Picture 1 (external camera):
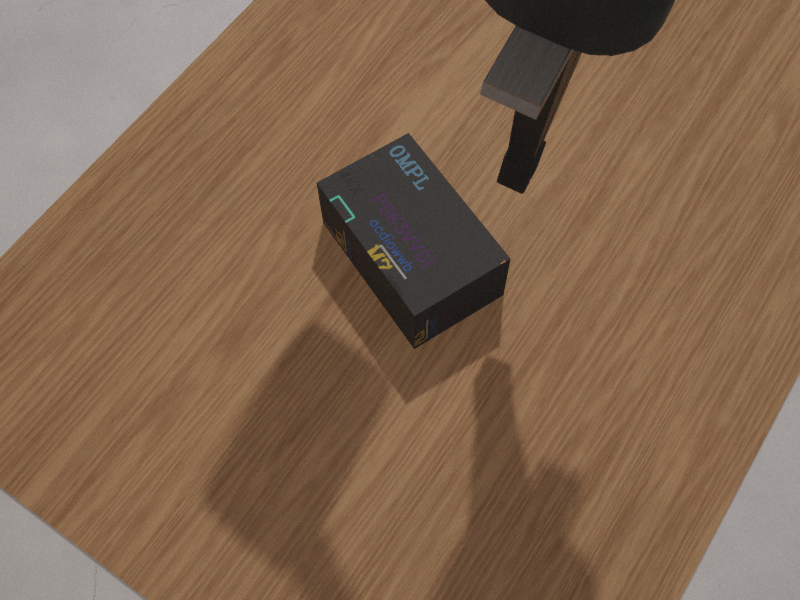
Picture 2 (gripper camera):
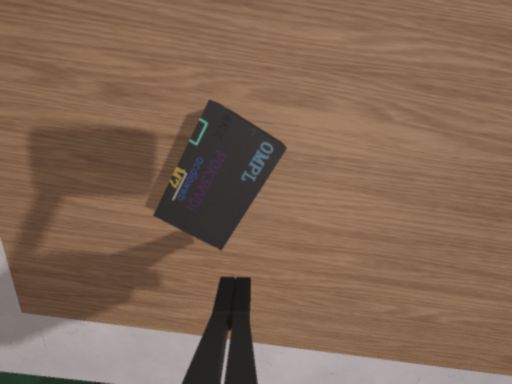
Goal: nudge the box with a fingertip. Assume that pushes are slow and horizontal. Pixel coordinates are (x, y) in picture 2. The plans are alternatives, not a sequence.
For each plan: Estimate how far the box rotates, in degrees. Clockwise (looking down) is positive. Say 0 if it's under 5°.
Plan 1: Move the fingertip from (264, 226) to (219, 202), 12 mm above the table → 24
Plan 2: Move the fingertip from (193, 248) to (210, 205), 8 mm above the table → 0
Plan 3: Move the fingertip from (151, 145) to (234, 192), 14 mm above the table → -37
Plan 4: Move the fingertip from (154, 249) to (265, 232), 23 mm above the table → -30
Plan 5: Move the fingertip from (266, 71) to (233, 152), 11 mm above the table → 0
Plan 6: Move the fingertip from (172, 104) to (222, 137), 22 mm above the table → 21
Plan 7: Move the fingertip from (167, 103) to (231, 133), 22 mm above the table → 26
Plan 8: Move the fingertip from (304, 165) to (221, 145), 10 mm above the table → -42
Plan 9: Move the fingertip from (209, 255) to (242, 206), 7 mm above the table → -22
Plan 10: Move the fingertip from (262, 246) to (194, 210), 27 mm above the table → 35
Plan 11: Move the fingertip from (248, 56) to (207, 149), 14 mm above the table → -23
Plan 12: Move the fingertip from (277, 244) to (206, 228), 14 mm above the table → 23
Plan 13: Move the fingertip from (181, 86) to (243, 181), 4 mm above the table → 47
